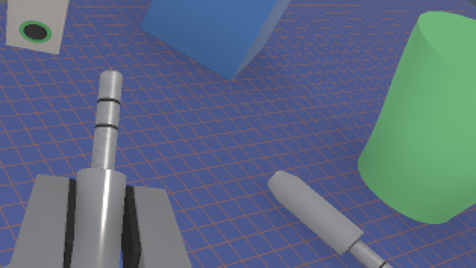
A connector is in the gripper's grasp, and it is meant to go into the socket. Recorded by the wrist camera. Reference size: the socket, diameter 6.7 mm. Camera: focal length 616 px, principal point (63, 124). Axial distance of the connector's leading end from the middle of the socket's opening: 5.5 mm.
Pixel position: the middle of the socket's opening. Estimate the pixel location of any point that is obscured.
(35, 32)

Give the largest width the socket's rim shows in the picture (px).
24 px

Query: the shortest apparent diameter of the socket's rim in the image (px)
15 px

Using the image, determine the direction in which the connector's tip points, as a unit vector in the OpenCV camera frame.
[0.11, -0.94, 0.31]

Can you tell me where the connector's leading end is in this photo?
(111, 72)

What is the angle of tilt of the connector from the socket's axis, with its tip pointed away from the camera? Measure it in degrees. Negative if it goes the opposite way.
-14

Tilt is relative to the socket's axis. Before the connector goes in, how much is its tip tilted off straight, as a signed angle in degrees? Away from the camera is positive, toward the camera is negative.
-14°

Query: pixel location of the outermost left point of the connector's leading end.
(104, 71)

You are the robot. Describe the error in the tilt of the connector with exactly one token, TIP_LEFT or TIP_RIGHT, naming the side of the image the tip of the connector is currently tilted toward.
TIP_LEFT

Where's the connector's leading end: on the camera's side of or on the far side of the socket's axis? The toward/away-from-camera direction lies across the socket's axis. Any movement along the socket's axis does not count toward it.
Far side

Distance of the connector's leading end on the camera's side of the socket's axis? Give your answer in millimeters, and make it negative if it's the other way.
-4.8

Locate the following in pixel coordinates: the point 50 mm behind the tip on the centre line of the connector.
(94, 249)

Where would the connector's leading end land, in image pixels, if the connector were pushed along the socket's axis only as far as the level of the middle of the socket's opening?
(113, 57)
